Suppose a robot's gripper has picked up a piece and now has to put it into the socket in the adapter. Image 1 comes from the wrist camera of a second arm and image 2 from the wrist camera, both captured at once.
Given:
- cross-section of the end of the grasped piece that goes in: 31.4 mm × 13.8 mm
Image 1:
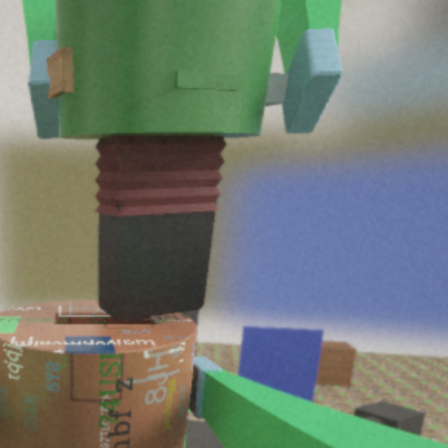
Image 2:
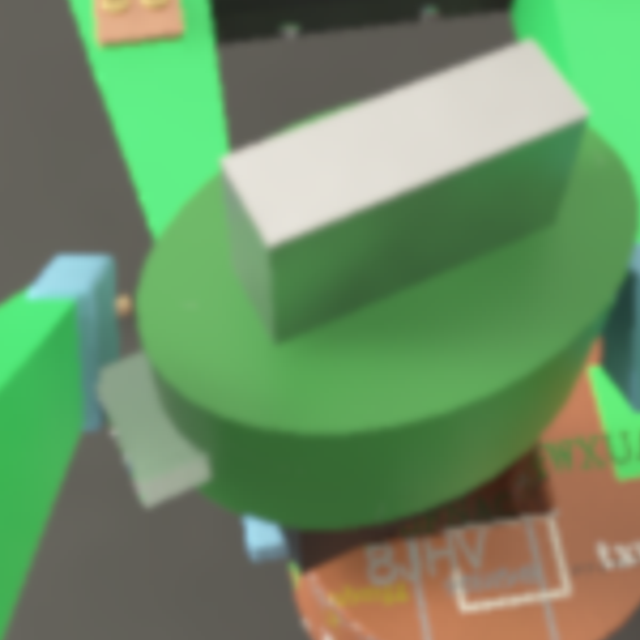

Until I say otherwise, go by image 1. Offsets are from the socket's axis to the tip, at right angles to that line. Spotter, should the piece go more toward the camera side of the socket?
Yes

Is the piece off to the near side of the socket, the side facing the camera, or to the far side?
far

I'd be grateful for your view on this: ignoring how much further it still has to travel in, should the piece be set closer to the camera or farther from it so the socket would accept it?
closer

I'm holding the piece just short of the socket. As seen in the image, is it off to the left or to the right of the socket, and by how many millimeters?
To the right, 14.1 mm

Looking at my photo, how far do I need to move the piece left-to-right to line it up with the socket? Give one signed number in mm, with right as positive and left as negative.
-14.1 mm

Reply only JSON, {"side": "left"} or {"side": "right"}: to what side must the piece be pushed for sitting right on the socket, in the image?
{"side": "left"}

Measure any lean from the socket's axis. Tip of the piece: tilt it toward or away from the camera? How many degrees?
Toward, 6°

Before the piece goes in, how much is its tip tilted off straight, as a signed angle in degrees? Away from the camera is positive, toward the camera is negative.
+6°

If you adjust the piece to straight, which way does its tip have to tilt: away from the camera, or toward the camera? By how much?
Toward the camera, 6 degrees
